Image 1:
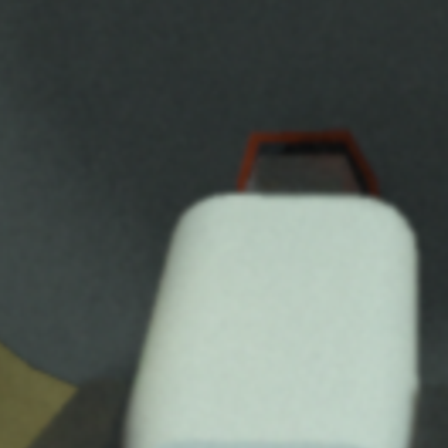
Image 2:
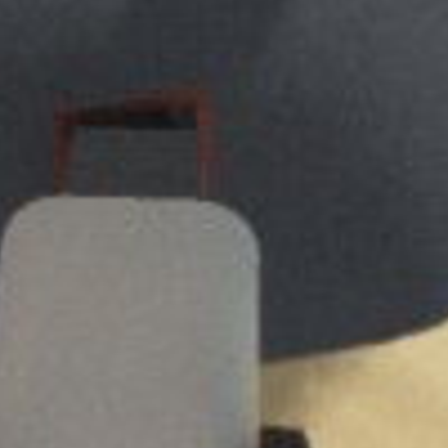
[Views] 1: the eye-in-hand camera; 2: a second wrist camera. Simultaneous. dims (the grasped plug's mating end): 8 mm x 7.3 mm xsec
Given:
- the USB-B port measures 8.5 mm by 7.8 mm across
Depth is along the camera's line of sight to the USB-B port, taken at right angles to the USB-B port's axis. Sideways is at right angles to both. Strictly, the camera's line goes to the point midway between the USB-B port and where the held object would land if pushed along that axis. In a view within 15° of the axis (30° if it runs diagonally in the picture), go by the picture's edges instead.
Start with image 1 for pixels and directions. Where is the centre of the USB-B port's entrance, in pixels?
(308, 194)

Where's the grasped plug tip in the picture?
(302, 206)

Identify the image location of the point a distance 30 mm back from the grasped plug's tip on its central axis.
(278, 405)

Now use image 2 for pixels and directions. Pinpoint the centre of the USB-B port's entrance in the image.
(135, 168)

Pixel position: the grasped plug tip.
(139, 180)

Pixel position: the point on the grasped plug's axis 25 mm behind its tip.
(119, 397)

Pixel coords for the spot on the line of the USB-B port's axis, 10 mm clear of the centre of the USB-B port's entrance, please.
(159, 242)

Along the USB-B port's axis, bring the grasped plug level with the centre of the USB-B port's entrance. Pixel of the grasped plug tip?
(134, 166)

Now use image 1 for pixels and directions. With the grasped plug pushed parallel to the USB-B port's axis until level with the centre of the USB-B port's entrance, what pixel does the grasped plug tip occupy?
(309, 195)

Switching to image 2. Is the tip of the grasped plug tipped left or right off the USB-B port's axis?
Right

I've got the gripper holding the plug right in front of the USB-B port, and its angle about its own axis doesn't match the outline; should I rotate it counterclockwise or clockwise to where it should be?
Rotate it 7° counterclockwise.
